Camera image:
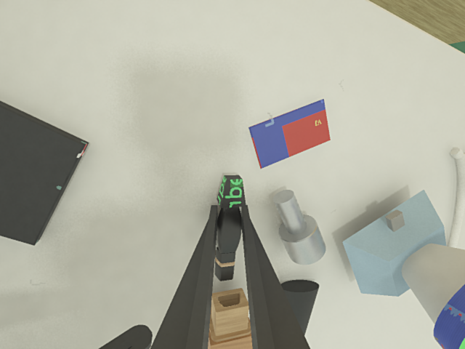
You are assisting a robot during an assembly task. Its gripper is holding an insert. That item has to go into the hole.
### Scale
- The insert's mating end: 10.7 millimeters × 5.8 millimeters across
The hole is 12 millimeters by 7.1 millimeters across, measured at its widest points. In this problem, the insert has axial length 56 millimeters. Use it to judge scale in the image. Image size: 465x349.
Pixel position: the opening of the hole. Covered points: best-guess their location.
(229, 299)
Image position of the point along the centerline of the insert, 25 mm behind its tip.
(228, 236)
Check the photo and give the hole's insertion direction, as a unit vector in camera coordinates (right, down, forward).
[-0.03, 0.96, 0.29]
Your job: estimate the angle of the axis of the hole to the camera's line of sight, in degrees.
45
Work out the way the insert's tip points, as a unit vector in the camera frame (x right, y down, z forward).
[-0.07, 0.94, 0.33]
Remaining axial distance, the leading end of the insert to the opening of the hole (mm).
8.5 mm
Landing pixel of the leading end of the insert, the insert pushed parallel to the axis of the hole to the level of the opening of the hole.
(224, 289)
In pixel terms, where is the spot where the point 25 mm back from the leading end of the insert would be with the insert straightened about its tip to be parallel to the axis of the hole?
(226, 234)
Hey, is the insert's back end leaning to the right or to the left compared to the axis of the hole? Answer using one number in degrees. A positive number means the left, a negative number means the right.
-2
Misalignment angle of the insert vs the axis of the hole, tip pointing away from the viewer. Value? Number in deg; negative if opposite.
+2
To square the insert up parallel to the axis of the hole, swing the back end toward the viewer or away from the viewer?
Away
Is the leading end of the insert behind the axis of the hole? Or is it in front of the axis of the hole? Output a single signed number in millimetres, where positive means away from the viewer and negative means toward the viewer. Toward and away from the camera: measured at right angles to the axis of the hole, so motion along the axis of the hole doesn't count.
+6.3
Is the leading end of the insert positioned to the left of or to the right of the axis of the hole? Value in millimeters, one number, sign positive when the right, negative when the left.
-2.8
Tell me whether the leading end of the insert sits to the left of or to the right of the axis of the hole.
Left
